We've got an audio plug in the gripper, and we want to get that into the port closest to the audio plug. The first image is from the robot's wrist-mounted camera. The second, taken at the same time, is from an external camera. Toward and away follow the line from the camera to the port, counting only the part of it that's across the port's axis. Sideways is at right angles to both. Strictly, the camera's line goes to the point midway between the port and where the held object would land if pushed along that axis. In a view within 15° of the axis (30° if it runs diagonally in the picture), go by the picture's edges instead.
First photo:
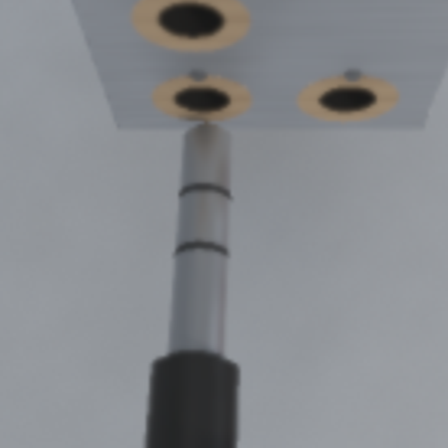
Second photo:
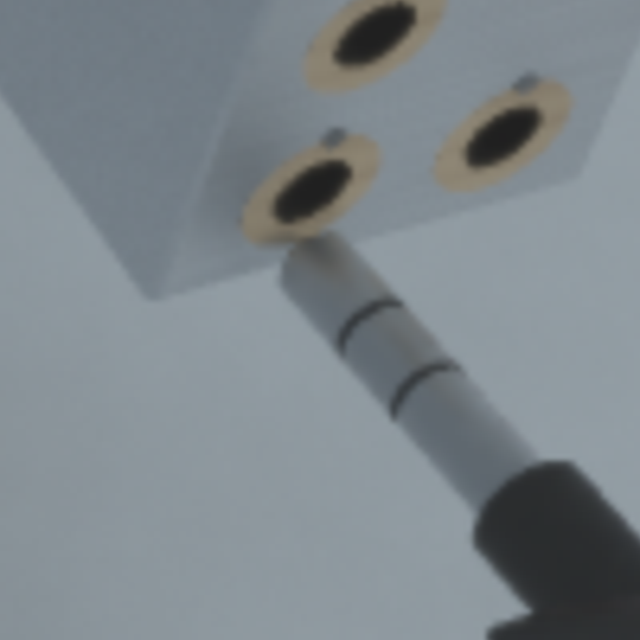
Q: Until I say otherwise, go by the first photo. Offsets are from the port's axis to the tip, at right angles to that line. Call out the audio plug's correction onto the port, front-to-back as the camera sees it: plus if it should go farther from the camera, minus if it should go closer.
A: -6 mm
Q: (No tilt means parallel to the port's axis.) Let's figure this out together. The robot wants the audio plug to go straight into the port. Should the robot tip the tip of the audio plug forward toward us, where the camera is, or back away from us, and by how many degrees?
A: Forward toward us, 7.8 degrees.
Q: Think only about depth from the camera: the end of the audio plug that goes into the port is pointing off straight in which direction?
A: Away from the camera
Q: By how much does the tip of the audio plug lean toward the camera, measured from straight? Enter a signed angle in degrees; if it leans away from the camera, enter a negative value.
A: -7.8°
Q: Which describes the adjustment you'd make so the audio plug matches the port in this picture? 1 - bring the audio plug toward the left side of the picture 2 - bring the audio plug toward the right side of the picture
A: 1
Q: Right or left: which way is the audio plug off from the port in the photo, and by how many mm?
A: Right, 1 mm
